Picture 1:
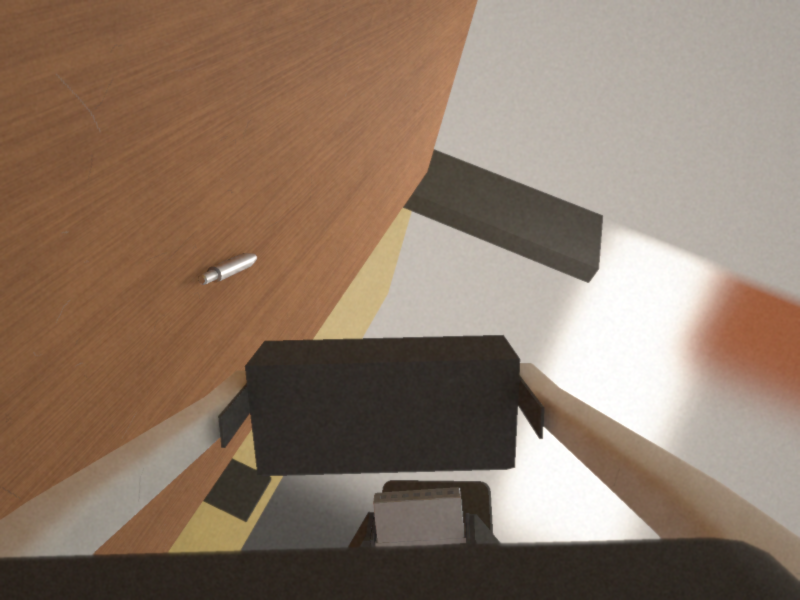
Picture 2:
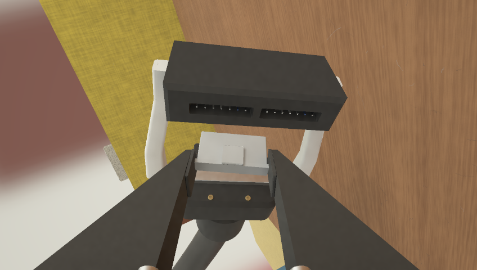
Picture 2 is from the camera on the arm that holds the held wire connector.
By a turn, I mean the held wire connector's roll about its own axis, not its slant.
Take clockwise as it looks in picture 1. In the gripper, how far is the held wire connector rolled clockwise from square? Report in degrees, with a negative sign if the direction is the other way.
-5
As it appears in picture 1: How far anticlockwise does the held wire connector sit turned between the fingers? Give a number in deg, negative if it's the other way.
5
